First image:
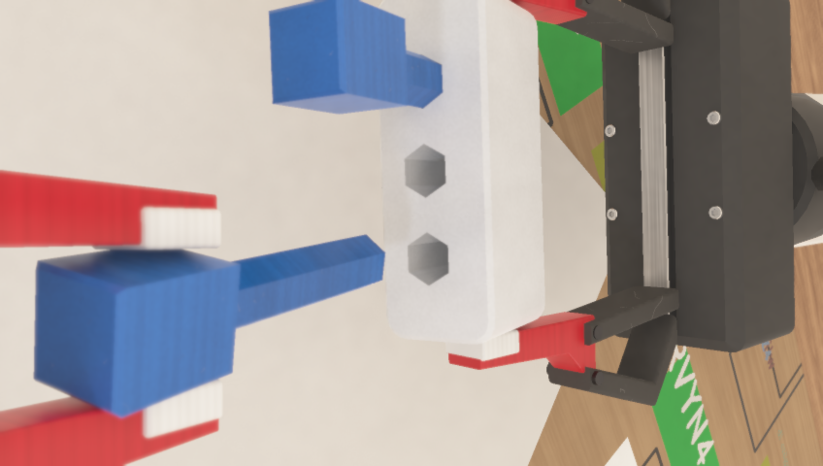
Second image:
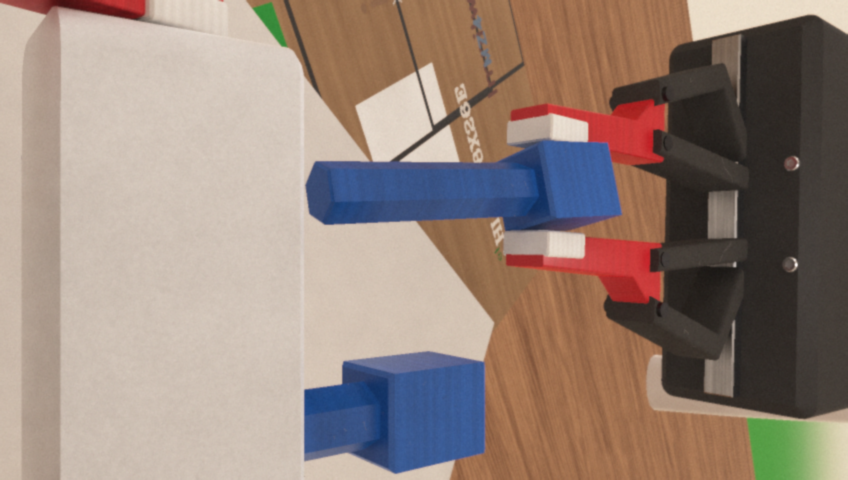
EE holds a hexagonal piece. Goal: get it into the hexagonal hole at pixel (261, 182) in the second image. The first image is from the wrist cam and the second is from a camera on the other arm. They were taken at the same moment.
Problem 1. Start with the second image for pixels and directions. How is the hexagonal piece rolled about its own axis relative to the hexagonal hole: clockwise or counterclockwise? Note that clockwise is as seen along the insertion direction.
Clockwise
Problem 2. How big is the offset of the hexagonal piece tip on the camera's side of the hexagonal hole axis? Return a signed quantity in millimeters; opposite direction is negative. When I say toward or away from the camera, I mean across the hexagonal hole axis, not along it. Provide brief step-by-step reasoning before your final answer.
The second image: tip at x=317, y=192, hexagonal hole at x=261, y=182
The first image: tip at x=364, y=261, hexagonal hole at x=427, y=259
Let g be the gap along the axis, d the offset away from the second image's camera, and s the offset downward in the second image
s ≈ 1.6 mm
In the second image it looks 12.0 mm out along the axis: 0.91 g - 0.41 d = 12.0
In the first image it looks 16.2 mm out along the axis: 0.5 g + 0.86 d - 0.06 s = 16.2
Solving: g = 17.2 mm, d = 8.9 mm
So: -8.9
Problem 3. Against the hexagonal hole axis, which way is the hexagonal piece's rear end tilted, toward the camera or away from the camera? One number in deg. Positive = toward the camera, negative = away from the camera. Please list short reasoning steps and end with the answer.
Tip at x=317, y=192
50 mm back along its center line: x=495, y=189
If it were straight, that would be at x=489, y=200
The difference has a component of 6.6 px toward the camera
At about 2.64 px/mm, that's 6.6 / 2.64 = 2.5 mm
Its rear end leans asin(2.5 / 50) = 3° that way, so its tip points away from the camera
So: 3
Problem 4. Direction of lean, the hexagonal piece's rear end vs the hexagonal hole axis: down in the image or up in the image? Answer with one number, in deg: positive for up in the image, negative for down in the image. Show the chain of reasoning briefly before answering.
Tip at x=317, y=192
50 mm back along its center line: x=495, y=189
If it were straight, that would be at x=489, y=200
The difference has a component of 11.4 px up in the image
At about 3.9 px/mm, that's 11.4 / 3.9 = 2.9 mm
Its rear end leans asin(2.9 / 50) = 3° that way, so its tip points down in the image
So: 3
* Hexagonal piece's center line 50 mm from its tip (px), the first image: x=230, y=296
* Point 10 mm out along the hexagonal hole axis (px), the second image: x=307, y=184
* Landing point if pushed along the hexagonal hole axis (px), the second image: x=242, y=189
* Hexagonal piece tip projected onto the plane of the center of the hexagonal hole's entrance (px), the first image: x=399, y=255
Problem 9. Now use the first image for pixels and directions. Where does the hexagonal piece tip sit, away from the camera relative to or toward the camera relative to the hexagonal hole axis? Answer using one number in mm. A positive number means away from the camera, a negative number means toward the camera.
8.8
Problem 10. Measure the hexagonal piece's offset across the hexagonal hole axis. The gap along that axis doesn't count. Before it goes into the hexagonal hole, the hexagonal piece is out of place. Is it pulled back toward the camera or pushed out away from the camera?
Pushed out
